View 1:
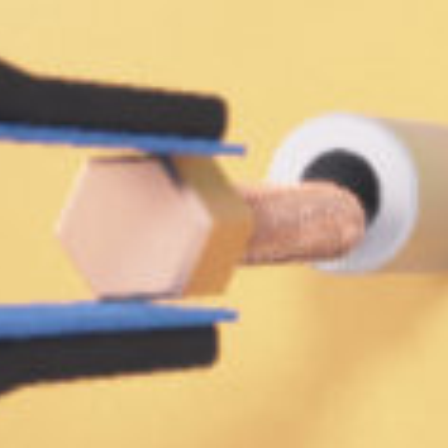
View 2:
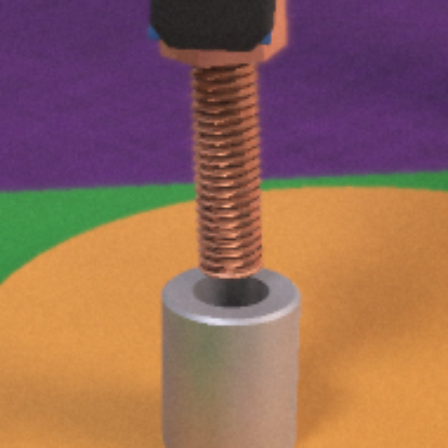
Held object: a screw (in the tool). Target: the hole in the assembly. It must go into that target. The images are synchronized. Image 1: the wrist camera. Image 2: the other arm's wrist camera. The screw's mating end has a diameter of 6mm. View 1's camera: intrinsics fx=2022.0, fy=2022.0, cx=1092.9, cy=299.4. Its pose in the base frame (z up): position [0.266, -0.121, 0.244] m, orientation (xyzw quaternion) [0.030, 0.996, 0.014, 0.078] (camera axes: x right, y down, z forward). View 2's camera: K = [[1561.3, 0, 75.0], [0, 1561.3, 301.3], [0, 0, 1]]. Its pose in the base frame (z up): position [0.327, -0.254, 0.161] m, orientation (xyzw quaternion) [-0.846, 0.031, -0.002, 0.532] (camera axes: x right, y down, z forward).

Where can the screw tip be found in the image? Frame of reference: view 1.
(329, 222)

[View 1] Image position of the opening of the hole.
(339, 194)

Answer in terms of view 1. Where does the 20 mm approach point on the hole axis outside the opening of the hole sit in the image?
(182, 188)

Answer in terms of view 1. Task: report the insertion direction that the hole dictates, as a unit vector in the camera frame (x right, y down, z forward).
[0.15, -0.03, 0.99]

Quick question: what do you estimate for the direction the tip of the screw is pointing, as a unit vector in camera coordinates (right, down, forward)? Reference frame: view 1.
[0.11, -0.05, 0.99]

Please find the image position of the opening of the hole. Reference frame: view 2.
(230, 290)

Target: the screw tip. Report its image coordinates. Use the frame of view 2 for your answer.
(230, 267)

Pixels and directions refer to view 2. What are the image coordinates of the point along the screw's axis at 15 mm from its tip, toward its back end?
(225, 108)

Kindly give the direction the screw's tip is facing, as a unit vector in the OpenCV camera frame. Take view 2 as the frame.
[0.07, 0.91, 0.42]

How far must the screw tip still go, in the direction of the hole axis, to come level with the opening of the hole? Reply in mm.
1 mm

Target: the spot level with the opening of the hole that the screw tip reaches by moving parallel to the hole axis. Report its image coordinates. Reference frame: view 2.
(230, 280)

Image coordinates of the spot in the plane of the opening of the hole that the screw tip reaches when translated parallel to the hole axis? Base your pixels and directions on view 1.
(337, 223)

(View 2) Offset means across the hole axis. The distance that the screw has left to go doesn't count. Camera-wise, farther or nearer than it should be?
Farther

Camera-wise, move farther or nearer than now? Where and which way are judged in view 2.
Nearer

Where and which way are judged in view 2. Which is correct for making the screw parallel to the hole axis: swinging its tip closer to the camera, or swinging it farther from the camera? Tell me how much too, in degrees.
Farther, 1 degree

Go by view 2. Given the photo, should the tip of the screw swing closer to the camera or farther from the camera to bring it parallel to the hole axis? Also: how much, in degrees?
Farther, 1 degree

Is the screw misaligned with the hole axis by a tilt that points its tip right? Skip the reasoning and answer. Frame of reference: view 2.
Yes

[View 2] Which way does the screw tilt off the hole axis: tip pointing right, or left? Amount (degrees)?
Right, 3 degrees
